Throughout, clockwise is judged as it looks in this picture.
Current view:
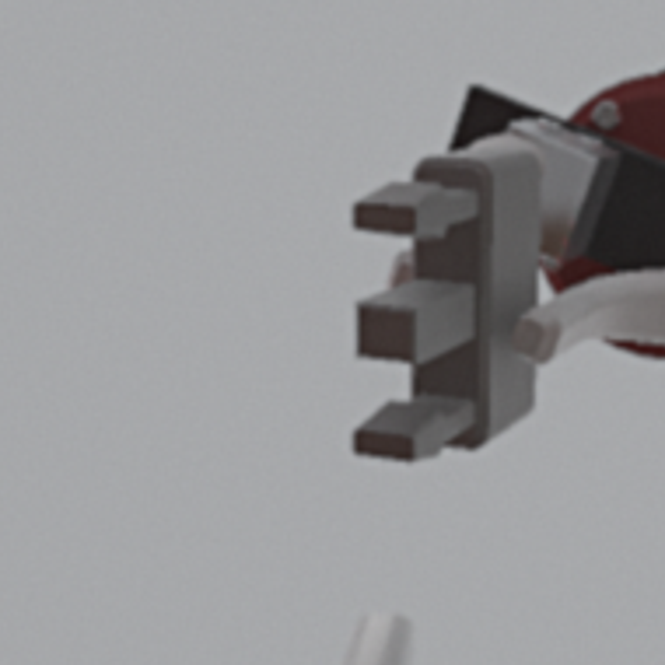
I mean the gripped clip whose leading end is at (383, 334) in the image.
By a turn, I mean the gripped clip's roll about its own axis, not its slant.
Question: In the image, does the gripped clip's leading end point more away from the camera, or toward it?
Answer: Toward
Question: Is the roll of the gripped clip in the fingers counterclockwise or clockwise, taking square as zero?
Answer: Counterclockwise
